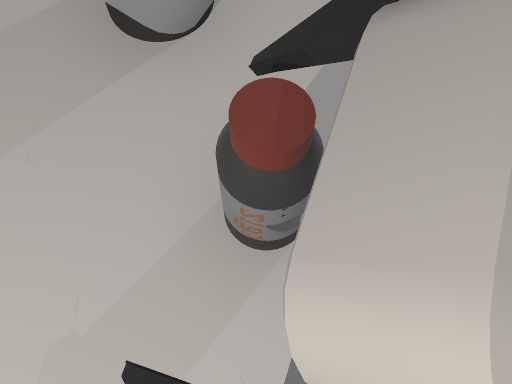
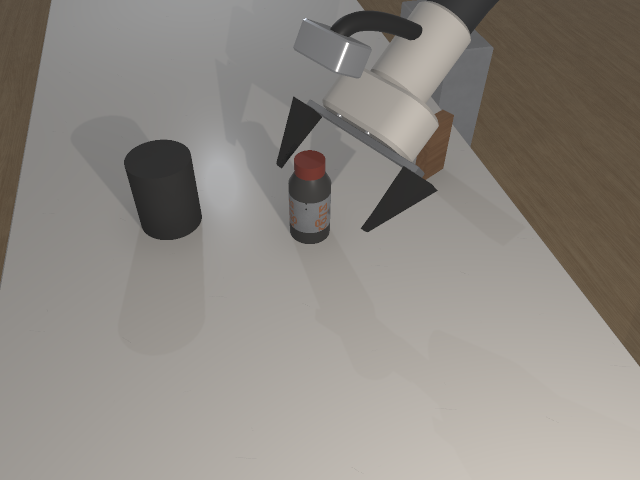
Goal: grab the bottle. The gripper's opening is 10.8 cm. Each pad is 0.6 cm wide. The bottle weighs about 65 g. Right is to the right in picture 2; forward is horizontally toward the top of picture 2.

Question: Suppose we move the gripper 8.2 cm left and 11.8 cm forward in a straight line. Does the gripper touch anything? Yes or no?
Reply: Yes
